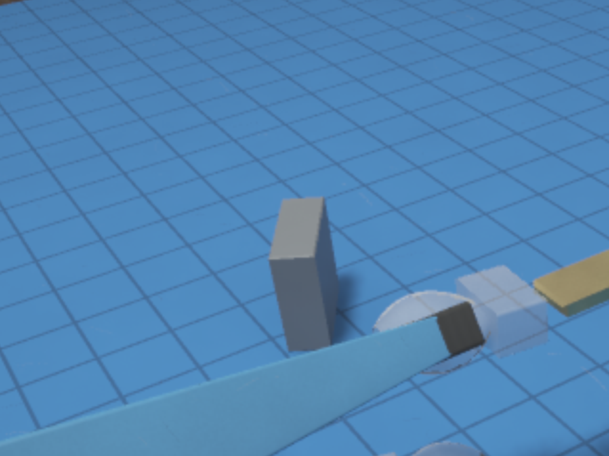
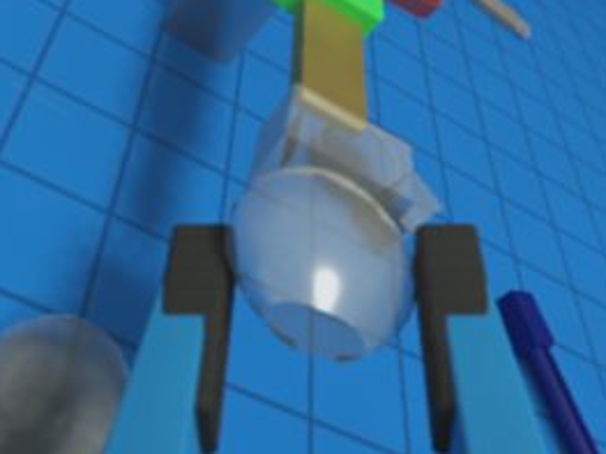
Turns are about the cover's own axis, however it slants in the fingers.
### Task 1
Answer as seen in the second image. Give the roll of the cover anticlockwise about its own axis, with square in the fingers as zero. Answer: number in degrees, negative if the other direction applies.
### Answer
-31
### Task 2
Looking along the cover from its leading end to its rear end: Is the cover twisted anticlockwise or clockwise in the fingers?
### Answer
Anticlockwise
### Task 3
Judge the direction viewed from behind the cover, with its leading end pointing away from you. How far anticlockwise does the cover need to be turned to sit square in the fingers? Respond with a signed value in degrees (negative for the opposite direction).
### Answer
31
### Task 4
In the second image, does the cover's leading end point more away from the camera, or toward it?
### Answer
Away
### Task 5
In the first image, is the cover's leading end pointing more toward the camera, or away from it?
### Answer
Away
